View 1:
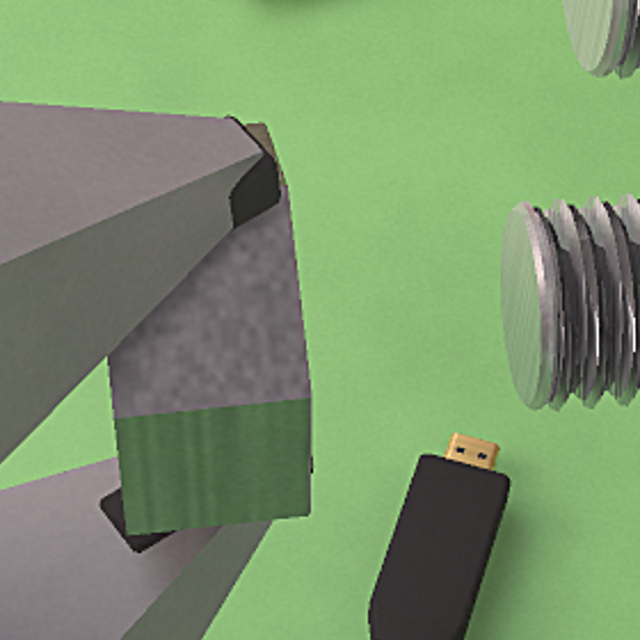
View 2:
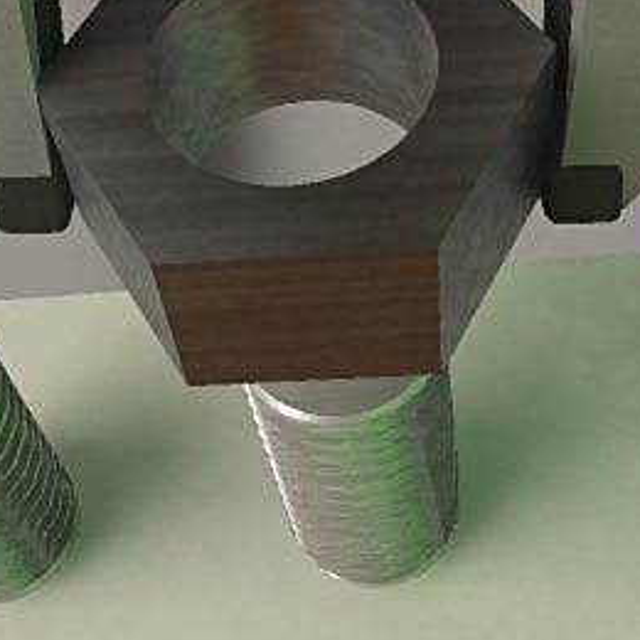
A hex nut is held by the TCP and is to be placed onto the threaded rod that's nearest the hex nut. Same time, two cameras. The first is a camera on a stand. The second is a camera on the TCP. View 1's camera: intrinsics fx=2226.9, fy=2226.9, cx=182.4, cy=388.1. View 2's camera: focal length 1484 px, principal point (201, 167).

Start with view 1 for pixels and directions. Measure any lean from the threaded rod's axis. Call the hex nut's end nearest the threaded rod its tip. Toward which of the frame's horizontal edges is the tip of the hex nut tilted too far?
Toward the top edge

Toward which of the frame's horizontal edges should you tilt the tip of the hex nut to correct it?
Toward the bottom edge

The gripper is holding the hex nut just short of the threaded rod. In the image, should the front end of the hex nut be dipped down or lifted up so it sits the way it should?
down

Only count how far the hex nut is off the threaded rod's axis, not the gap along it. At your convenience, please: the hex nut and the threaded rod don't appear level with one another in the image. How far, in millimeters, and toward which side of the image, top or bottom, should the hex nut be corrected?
Toward the bottom, 0.7 mm

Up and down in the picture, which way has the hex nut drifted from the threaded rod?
Up

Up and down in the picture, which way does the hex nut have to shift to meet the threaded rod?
Down
